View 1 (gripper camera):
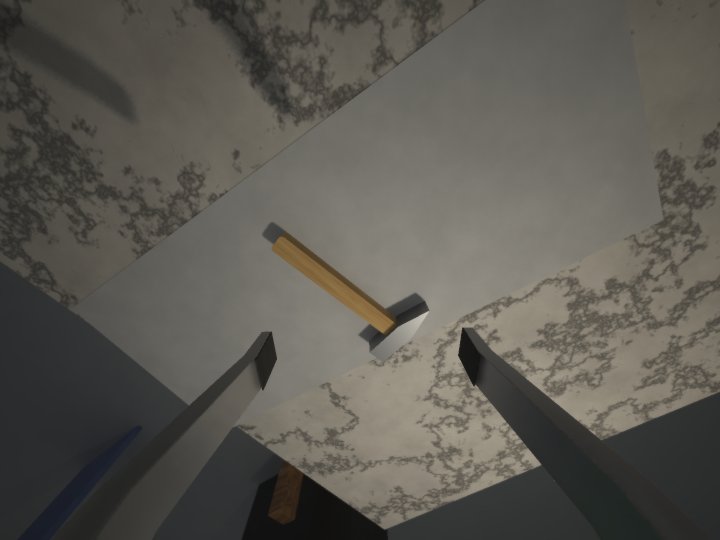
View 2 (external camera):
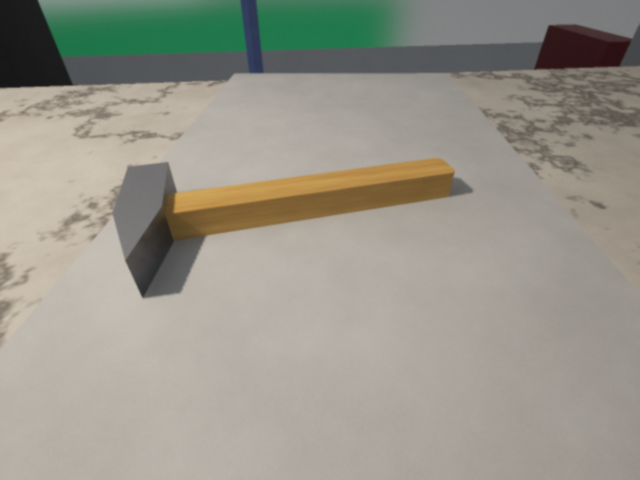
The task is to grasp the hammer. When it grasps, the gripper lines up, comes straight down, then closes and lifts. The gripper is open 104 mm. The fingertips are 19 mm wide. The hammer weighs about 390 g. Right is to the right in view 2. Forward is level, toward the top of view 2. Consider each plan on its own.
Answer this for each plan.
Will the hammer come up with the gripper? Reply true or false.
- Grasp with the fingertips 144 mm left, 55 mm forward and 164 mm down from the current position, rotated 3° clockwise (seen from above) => false
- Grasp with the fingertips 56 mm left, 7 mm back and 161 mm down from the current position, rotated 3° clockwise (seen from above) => false
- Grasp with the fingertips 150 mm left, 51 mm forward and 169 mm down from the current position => false
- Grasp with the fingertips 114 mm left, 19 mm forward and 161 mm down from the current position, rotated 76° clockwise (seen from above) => true
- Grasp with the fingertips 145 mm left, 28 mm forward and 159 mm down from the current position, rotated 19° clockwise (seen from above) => true
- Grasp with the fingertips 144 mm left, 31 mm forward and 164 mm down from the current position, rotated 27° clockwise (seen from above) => true
